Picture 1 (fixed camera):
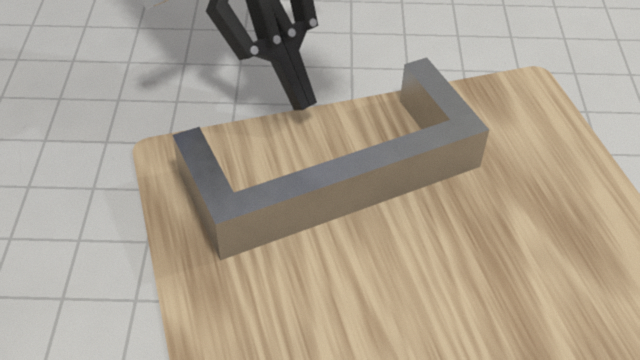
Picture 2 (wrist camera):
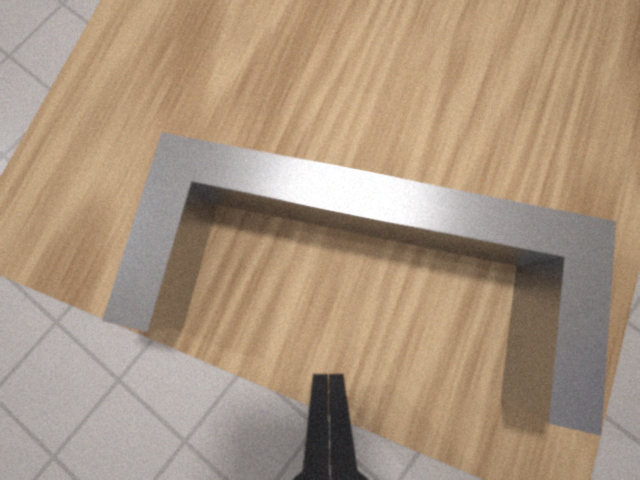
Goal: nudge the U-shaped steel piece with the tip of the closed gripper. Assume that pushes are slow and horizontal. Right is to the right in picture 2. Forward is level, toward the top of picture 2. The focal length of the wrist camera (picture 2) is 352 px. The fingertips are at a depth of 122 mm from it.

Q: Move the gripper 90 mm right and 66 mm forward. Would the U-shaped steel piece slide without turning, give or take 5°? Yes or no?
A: No

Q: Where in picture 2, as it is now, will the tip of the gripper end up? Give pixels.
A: (567, 198)

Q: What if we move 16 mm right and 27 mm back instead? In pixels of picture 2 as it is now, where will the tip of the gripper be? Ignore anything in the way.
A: (375, 471)

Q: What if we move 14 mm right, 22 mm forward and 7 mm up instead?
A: (369, 320)

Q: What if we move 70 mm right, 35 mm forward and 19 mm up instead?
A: (558, 280)

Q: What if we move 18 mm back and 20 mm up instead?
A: (328, 469)
